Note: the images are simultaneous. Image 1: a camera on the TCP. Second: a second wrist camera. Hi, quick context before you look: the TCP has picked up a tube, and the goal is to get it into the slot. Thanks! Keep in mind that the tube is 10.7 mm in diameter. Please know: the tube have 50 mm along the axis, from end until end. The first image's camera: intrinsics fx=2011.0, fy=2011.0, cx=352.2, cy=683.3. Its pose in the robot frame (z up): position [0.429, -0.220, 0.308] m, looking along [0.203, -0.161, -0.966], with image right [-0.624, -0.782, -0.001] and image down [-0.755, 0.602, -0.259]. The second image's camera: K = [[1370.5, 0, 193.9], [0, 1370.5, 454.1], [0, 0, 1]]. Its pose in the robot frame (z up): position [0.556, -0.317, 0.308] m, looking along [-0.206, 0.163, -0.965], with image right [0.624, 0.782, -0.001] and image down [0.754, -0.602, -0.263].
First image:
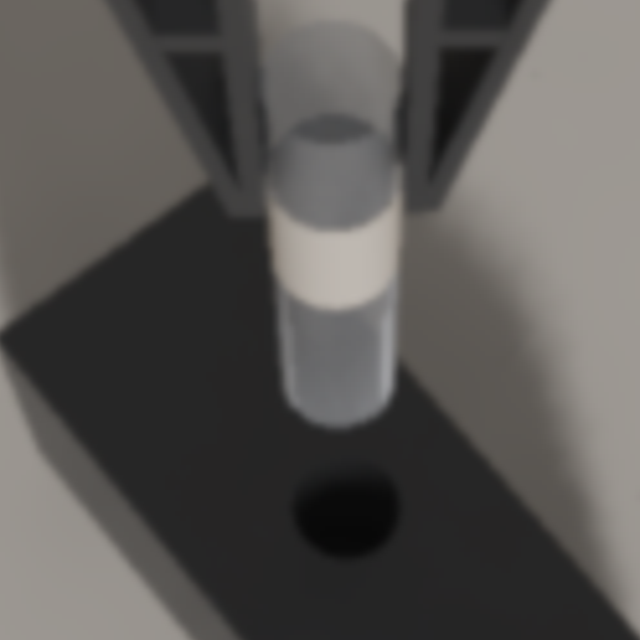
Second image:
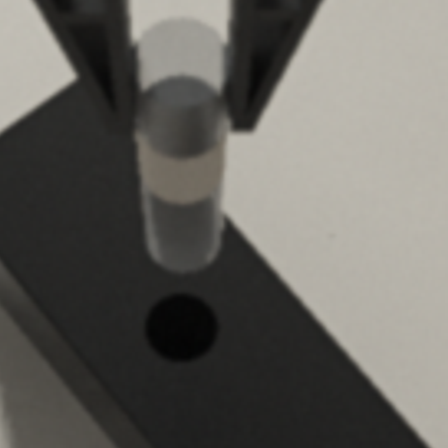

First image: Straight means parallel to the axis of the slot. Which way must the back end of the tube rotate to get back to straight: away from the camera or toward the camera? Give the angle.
Toward the camera, 2.0°
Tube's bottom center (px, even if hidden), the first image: [338, 380]
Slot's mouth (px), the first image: [346, 508]
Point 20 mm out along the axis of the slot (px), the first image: [346, 442]
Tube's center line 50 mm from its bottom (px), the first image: [332, 83]
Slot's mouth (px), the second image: [181, 327]
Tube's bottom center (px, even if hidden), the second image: [183, 240]
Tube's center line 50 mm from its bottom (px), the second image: [180, 62]
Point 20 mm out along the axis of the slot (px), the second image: [180, 282]
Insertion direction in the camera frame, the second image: [0.00, 0.26, 0.96]
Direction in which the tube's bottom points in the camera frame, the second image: [0.00, 0.23, 0.97]
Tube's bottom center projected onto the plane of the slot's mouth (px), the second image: [185, 328]
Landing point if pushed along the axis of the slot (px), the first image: [340, 507]
